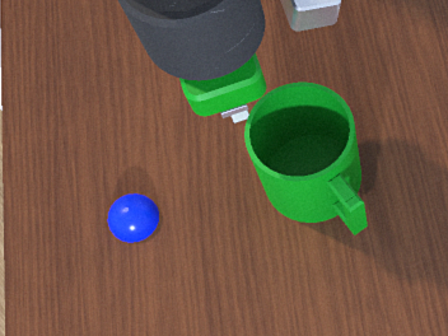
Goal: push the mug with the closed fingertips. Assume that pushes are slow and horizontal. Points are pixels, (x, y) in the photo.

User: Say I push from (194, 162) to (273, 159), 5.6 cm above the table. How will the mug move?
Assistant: It slides along with almost no turn.
